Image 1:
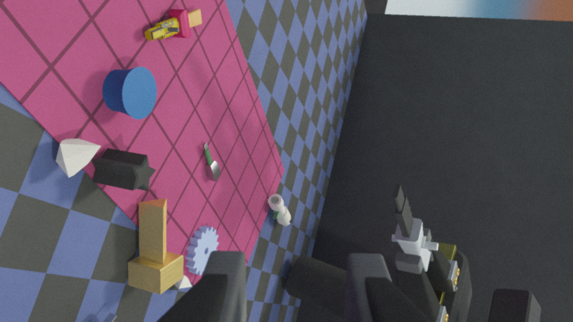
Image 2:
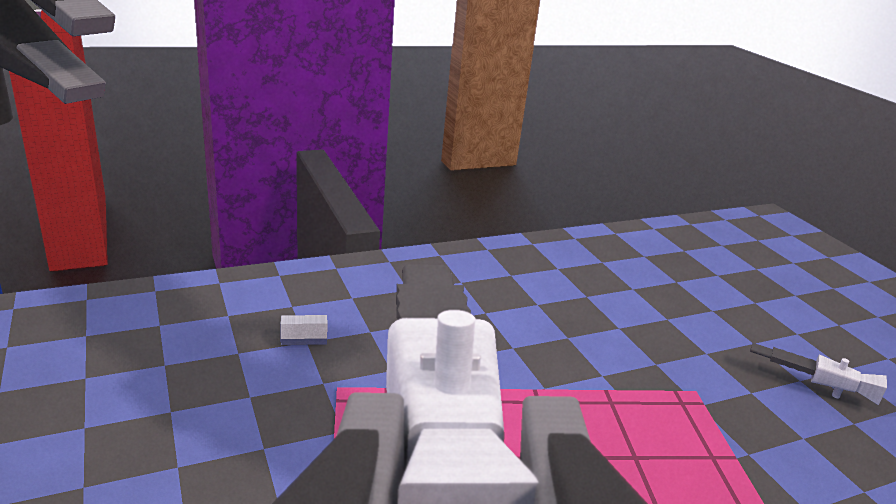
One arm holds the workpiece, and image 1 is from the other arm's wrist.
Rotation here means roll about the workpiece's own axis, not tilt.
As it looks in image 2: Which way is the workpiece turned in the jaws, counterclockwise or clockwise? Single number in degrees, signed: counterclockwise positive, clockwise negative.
-2.8
